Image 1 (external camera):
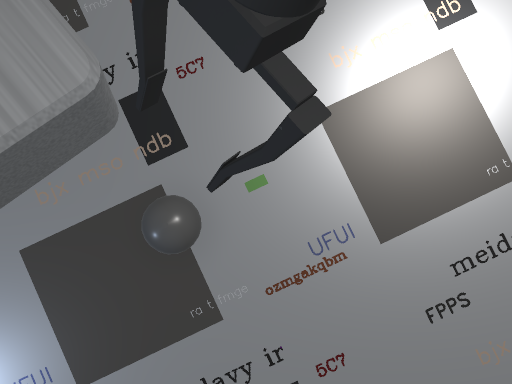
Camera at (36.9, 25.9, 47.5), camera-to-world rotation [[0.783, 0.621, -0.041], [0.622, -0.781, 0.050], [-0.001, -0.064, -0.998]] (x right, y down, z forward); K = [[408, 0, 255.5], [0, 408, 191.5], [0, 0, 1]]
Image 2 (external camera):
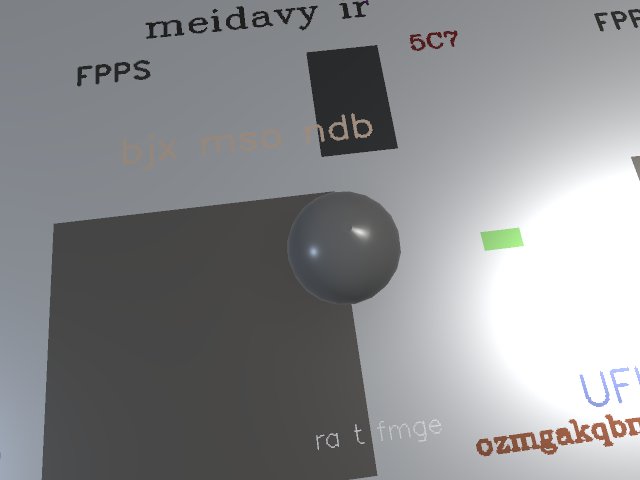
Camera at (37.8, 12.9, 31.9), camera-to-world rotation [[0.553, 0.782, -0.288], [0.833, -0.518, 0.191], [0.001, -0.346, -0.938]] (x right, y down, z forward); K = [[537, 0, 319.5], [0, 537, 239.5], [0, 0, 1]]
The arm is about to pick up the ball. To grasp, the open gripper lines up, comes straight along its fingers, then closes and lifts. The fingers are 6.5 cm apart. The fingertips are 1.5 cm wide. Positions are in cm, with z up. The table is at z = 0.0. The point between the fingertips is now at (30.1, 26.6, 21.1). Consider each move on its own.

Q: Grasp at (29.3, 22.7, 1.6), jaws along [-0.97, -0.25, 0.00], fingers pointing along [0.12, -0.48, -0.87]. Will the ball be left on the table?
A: Yes

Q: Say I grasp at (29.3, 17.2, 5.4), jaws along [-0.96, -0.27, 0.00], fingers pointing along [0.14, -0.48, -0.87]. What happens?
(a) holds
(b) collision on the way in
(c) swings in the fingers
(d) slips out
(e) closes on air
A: b

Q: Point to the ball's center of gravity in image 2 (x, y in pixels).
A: (343, 247)

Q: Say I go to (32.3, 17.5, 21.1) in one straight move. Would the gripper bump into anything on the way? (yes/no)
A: no

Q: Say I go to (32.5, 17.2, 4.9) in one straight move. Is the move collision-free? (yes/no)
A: no

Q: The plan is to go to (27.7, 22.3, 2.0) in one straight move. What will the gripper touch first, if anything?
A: The ball
